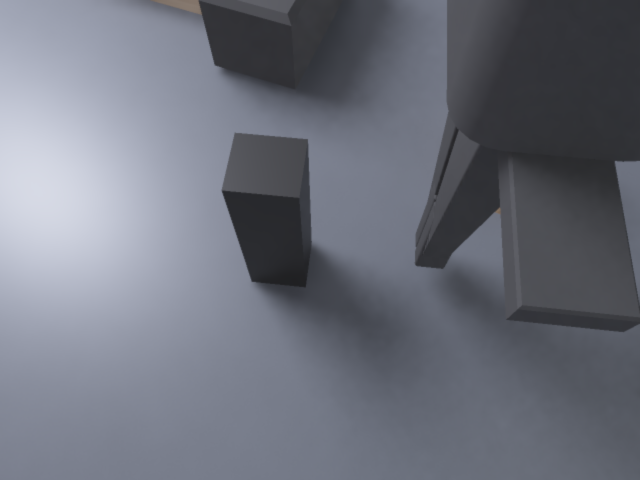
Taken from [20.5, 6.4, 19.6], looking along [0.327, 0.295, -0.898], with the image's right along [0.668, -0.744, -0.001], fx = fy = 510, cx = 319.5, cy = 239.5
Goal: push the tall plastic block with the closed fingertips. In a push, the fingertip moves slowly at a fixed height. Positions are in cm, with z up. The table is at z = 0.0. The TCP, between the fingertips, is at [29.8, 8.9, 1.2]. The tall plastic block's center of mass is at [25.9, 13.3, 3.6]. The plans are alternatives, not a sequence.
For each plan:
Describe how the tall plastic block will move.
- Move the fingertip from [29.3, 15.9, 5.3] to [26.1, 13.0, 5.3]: It starts to tip over.
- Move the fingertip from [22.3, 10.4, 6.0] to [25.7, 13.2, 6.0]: It starts to tip over.
